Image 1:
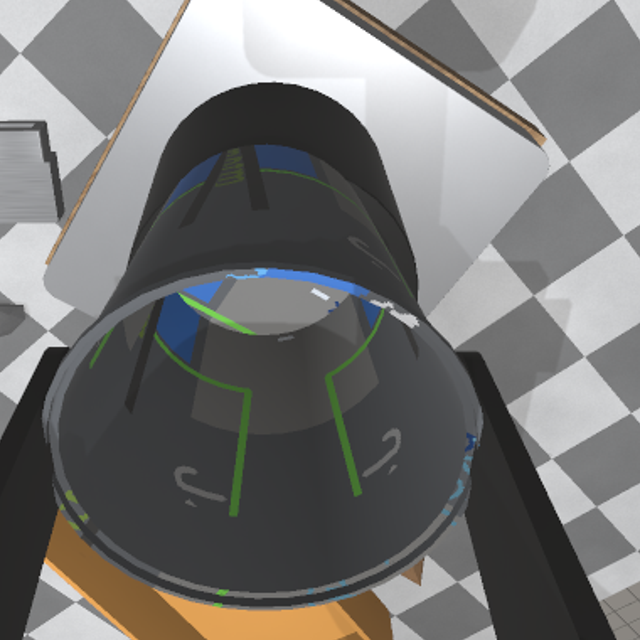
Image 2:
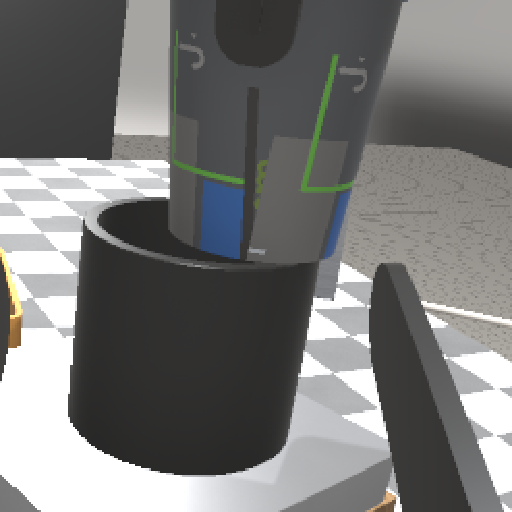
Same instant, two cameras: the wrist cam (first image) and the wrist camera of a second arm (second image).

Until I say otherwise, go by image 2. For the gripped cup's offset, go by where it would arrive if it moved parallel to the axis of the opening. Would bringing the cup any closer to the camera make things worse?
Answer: Yes
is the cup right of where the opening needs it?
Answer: yes
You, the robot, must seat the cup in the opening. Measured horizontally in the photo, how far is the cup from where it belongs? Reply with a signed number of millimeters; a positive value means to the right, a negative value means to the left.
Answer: +15.2 mm
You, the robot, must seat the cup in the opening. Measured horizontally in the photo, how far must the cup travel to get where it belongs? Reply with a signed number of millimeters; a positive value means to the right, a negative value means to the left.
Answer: -15.2 mm
